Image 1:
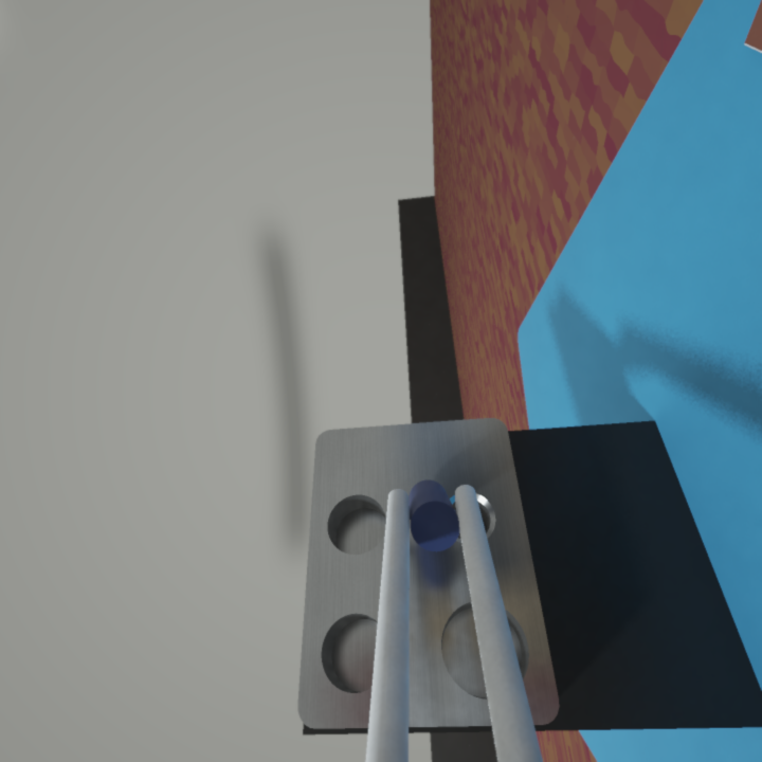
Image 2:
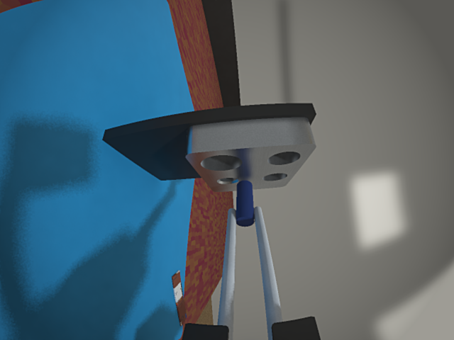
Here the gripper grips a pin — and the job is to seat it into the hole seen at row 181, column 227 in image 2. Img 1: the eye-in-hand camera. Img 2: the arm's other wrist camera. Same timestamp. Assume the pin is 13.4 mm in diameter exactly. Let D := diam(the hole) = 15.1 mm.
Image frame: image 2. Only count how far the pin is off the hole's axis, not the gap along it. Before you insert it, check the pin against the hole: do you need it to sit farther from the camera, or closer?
Closer
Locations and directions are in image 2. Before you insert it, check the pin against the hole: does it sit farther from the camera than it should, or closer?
Farther
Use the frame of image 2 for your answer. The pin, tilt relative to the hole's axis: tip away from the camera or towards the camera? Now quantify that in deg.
Away, 30°
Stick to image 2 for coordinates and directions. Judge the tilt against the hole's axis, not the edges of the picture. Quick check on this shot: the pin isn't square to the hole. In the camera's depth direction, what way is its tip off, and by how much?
Away from the camera, 30°
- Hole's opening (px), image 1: (468, 517)
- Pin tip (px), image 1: (428, 499)
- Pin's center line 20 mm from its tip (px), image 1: (431, 512)
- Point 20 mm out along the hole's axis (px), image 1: (471, 498)
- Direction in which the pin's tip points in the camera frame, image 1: [0.04, 0.04, 1.00]
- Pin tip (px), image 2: (244, 185)
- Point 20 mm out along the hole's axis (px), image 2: (229, 205)
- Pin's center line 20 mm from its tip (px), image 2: (244, 204)
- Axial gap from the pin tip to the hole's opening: 3.5 mm
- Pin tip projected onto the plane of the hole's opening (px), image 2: (244, 181)
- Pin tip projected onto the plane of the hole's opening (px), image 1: (428, 502)
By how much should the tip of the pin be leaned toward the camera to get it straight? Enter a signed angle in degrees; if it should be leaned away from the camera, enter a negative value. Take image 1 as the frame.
30°
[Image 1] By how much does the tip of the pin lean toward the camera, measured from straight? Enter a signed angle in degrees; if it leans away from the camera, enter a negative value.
-30°
